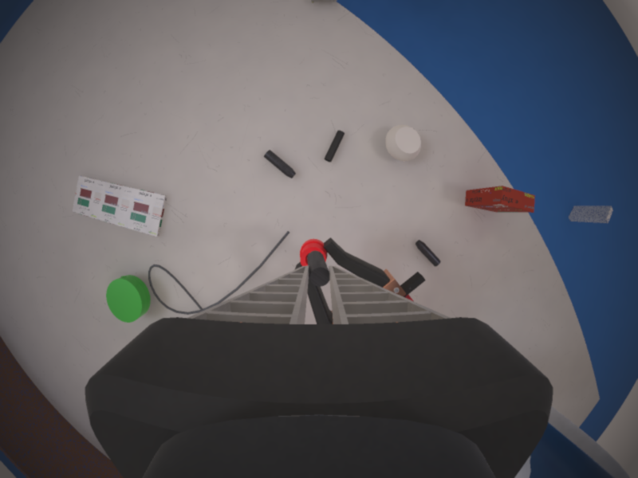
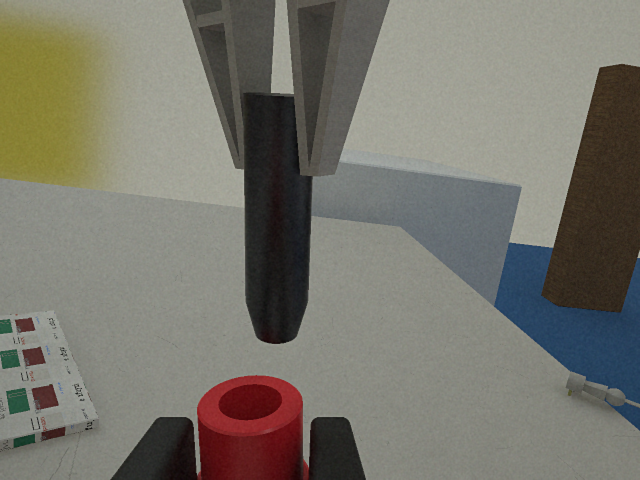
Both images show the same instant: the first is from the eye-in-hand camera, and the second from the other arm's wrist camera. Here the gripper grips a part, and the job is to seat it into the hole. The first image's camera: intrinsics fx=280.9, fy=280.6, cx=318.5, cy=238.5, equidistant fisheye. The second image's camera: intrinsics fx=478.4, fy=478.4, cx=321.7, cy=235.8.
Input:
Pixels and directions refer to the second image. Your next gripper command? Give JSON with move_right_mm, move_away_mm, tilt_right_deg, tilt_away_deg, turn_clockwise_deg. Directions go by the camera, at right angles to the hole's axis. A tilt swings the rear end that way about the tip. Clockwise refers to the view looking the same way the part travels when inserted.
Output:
{"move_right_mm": -5.1, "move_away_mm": -2.8, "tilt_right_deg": -2, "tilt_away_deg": 5, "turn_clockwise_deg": 0}
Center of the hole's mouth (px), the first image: (313, 259)
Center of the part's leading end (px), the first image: (314, 256)
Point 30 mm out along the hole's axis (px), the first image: (312, 271)
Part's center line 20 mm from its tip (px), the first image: (316, 264)
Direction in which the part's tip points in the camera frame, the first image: [-0.08, -0.22, 0.97]
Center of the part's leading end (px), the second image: (276, 332)
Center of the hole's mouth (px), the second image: (250, 401)
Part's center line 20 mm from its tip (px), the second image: (277, 229)
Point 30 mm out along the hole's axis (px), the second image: (245, 242)
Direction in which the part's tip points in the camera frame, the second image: [-0.04, 0.95, 0.32]
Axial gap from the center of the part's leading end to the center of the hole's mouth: 12.0 mm
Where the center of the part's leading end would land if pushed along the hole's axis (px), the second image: (277, 390)
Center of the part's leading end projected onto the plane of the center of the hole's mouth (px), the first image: (314, 252)
